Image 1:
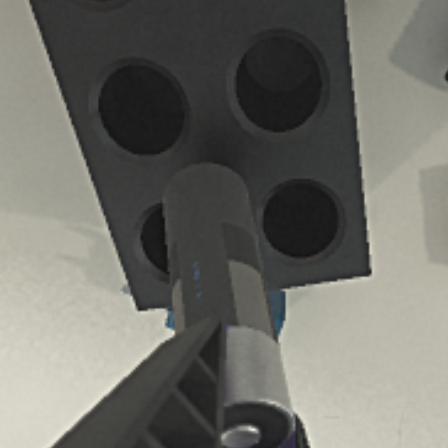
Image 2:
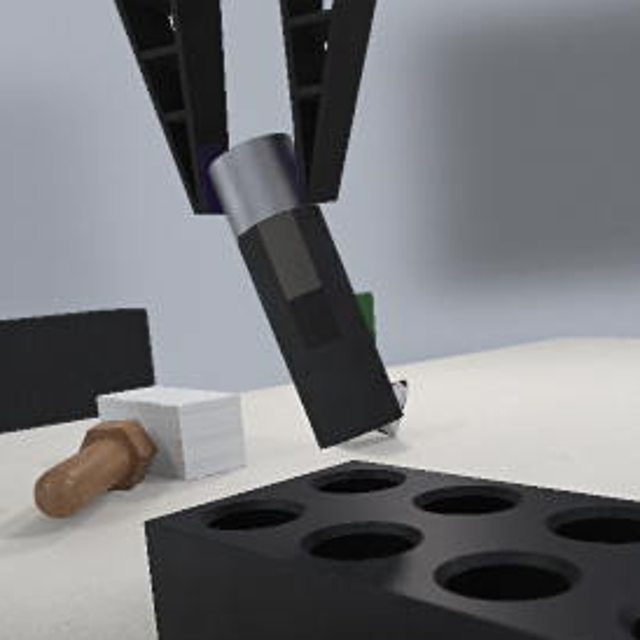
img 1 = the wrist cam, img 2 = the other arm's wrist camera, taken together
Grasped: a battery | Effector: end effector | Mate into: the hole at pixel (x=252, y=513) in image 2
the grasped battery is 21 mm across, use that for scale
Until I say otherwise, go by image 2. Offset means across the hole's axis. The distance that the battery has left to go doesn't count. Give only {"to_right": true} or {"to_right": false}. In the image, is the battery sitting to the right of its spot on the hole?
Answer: {"to_right": true}
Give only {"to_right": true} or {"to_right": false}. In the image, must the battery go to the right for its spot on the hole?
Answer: {"to_right": false}
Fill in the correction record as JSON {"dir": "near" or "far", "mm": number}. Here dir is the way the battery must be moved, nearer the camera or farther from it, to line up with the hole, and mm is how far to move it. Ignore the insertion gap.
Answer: {"dir": "near", "mm": 1.5}
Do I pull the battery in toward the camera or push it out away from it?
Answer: Pull it in toward the camera, 1.5 mm.
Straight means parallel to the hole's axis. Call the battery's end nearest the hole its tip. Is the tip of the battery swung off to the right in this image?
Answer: Yes.
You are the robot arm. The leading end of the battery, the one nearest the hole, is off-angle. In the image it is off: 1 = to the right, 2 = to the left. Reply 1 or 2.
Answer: 1
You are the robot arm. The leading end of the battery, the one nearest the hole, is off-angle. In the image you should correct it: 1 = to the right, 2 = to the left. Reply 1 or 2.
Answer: 2
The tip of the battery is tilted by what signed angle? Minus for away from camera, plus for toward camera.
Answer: +10°
